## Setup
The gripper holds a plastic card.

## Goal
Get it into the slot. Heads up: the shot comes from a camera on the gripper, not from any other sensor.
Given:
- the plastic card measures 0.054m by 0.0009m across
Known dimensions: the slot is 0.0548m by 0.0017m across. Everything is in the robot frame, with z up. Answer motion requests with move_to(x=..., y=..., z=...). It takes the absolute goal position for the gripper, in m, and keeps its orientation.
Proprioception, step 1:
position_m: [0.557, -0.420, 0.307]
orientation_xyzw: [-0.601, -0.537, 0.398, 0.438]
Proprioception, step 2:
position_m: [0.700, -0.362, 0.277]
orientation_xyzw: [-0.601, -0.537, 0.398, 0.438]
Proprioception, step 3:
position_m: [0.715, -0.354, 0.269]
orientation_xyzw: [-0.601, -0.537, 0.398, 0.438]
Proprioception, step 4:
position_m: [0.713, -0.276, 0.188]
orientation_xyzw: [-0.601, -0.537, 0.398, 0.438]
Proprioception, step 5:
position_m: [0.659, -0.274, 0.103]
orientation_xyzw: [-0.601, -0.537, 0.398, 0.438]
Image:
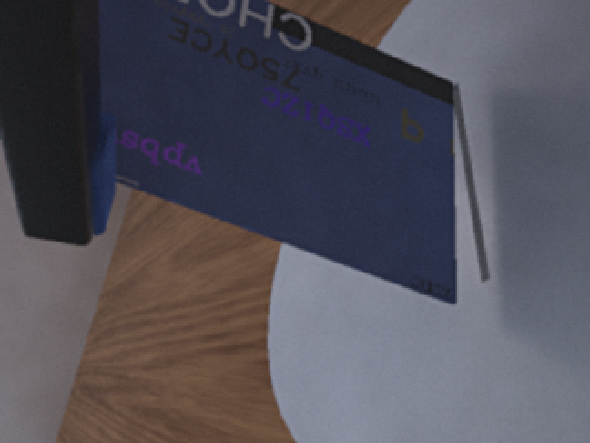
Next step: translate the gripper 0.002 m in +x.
move_to(x=0.661, y=-0.274, z=0.103)

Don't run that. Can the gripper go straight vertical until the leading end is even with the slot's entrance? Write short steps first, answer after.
Now at [0.659, -0.274, 0.103]
Move by [0.000, 0.000, -0.005]
x: 0.659 + 0.000 = 0.659
y: -0.274 + 0.000 = -0.274
z: 0.103 - 0.005 = 0.098
Answer: move_to(x=0.659, y=-0.274, z=0.098)
